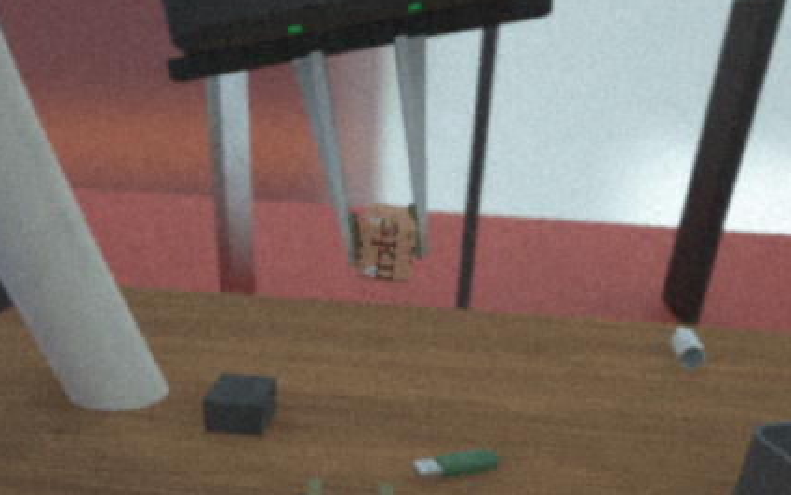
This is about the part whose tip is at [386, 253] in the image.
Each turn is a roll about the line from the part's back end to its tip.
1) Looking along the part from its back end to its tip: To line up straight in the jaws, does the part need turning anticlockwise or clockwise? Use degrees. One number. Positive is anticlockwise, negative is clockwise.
-15
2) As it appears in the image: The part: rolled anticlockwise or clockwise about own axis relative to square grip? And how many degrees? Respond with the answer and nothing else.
15° clockwise
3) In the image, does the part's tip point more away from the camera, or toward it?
toward
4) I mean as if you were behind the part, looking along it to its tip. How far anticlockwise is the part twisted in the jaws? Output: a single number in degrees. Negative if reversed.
15
